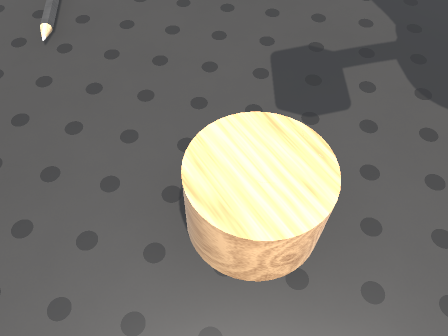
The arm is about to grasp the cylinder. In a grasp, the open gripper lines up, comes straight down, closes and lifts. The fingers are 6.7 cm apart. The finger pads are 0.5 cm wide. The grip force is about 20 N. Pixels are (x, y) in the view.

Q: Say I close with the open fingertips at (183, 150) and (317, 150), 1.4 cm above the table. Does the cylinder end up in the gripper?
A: No.
